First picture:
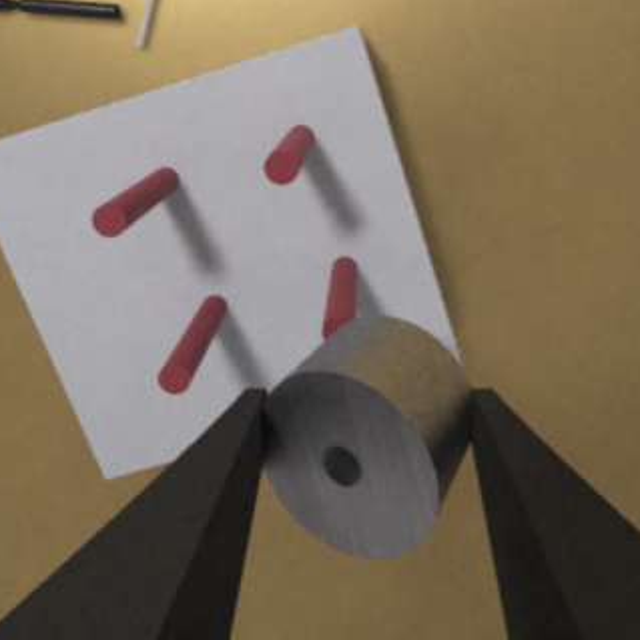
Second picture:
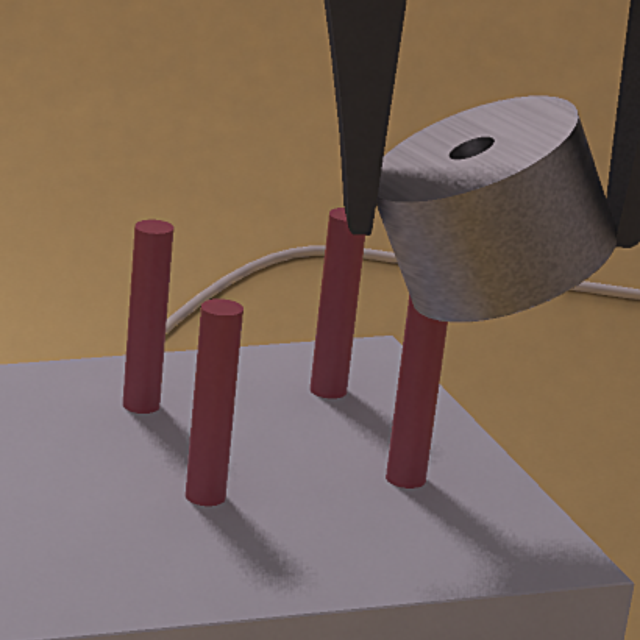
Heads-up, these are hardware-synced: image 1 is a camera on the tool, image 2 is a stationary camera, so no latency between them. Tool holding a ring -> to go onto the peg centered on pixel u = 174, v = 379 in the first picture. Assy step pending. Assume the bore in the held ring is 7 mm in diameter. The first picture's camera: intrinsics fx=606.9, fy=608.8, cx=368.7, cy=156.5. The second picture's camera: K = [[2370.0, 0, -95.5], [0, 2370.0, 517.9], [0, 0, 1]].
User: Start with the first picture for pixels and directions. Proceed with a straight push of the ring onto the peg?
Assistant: No. Swing the ring's back end 24° right and 7° towards the camera, pivoting on its leading end. Move the ring 42.0 mm left and 12.7 mm away from the camera. Then slide it straight on.
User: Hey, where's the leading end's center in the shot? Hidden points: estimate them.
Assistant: [393, 395]
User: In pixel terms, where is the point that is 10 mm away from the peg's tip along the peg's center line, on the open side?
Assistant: [157, 409]
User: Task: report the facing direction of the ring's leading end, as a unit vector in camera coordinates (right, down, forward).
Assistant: [0.43, -0.19, 0.89]
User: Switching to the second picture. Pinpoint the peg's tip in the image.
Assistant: [222, 307]
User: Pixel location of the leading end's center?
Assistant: [513, 268]
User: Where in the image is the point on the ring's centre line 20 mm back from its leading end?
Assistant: [473, 153]
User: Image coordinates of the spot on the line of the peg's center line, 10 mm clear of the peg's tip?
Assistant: [227, 247]
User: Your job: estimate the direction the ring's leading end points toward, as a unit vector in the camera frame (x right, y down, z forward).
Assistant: [0.41, 0.82, 0.41]
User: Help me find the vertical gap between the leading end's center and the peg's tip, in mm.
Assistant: 8.2 mm
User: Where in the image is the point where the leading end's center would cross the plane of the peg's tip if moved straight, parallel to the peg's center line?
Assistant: [506, 317]
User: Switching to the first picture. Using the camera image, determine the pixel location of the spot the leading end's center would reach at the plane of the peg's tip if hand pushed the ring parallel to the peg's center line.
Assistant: [391, 371]
